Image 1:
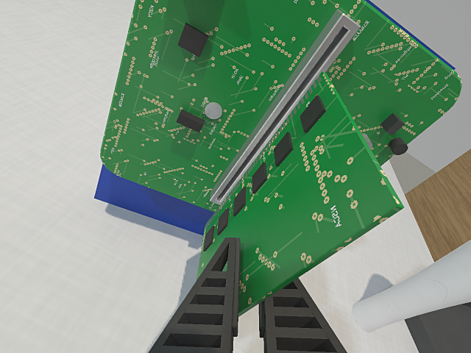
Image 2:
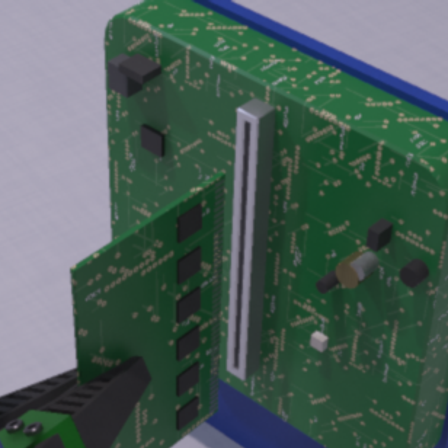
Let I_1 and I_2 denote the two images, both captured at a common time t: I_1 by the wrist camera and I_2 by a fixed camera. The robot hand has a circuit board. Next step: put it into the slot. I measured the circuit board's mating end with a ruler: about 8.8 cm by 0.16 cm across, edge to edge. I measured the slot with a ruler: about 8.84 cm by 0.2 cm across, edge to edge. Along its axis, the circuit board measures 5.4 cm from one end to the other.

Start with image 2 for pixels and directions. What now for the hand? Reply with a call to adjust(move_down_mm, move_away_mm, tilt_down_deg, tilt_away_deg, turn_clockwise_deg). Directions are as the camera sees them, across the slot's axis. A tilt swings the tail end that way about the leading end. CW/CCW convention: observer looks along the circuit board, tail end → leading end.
adjust(-6.7, -9.3, 0, 0, 0)

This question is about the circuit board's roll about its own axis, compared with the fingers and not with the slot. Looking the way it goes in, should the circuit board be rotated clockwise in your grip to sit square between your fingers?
No

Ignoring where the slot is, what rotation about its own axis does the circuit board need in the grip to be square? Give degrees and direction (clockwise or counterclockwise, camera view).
30° counterclockwise

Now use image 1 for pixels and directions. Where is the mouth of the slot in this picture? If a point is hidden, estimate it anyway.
(265, 136)

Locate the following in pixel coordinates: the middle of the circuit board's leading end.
(250, 167)

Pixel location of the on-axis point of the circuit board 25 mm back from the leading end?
(250, 215)

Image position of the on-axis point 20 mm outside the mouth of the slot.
(268, 168)

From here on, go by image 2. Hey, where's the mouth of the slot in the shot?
(240, 255)

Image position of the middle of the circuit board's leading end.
(219, 299)

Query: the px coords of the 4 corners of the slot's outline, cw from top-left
(243, 126), (249, 129), (237, 367), (232, 363)

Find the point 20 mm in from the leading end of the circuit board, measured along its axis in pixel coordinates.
(170, 334)

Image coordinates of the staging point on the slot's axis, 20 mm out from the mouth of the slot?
(191, 290)

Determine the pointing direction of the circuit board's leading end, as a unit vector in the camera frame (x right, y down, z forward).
[0.68, -0.50, 0.54]

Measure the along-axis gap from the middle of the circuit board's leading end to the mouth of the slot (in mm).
7.9

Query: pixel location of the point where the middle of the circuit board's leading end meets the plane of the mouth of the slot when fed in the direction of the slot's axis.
(238, 286)

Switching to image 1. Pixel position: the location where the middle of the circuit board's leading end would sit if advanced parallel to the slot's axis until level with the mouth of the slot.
(250, 156)
